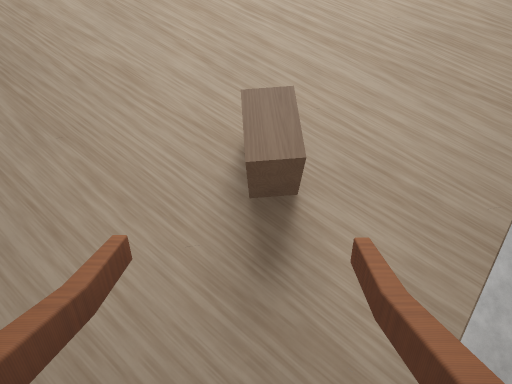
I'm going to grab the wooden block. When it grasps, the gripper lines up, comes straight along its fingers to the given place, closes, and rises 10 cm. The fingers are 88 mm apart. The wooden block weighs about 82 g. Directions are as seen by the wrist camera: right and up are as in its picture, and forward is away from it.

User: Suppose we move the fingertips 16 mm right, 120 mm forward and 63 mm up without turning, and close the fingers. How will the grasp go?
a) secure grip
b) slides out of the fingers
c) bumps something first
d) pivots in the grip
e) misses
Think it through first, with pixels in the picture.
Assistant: Open fingertips: (212, 142) and (322, 142)
Their height above the table: 21 mm
Way in: clear.
The fingers overlap it by 53 mm from their tips.
Width at the pads: 40 mm
Once gripped, the pads press on it head-on.
Weight: about 82 g
Center of mass: (270, 144)
The pads can hold that.
Answer: a

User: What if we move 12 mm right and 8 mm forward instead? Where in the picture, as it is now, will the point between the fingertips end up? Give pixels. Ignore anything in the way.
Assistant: (268, 245)

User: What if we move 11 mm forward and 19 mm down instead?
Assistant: (241, 287)

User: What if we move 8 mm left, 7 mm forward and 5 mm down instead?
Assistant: (221, 258)

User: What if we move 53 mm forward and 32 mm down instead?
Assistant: (244, 285)

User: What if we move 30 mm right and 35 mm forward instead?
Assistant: (301, 235)

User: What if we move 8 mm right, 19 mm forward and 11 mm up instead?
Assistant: (258, 217)

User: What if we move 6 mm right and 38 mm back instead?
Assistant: (254, 277)
